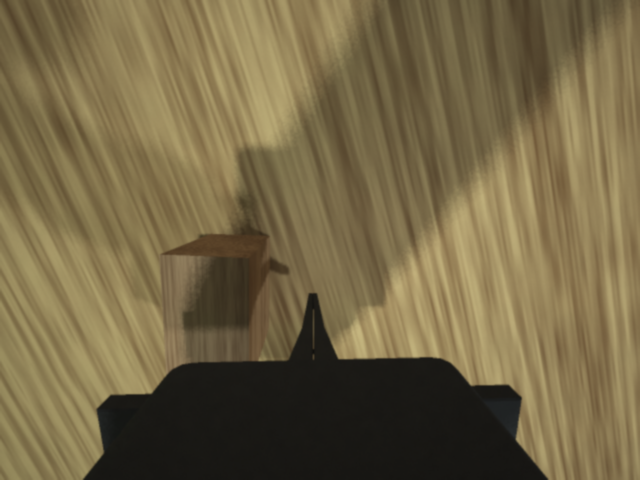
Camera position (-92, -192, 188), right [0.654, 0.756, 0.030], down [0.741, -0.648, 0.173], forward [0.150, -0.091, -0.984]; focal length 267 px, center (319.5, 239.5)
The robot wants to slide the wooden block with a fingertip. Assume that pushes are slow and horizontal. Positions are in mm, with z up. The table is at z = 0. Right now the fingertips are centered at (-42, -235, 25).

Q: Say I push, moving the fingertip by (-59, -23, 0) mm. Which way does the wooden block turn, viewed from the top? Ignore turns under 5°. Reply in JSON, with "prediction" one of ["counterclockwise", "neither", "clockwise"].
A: {"prediction": "counterclockwise"}

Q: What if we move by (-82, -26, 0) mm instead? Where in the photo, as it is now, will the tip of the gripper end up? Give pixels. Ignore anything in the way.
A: (192, 227)

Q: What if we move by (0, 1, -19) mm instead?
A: (314, 285)

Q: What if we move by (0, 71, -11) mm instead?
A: (393, 222)

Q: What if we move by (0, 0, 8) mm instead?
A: (313, 301)

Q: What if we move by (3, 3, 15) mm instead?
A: (320, 306)

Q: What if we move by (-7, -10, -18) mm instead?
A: (295, 288)
